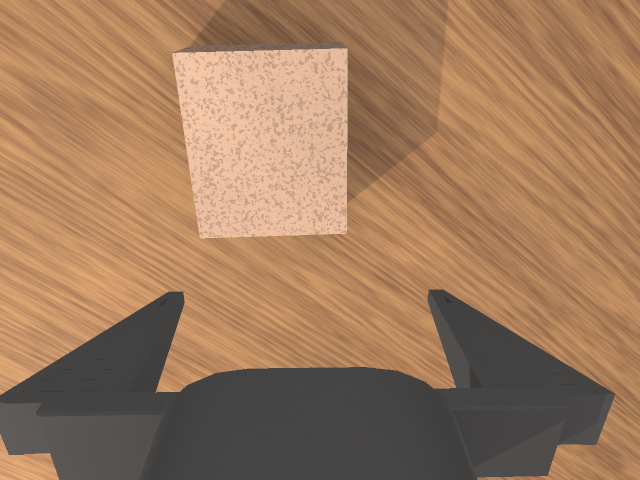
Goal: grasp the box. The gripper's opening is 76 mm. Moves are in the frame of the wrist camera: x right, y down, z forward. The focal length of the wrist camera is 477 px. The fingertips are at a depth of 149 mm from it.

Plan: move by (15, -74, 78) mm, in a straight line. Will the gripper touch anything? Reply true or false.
true

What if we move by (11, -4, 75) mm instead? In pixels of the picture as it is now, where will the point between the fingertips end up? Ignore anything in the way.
(334, 268)

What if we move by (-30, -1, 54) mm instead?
(239, 279)

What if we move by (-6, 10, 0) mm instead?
(287, 327)

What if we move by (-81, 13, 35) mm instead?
(97, 318)
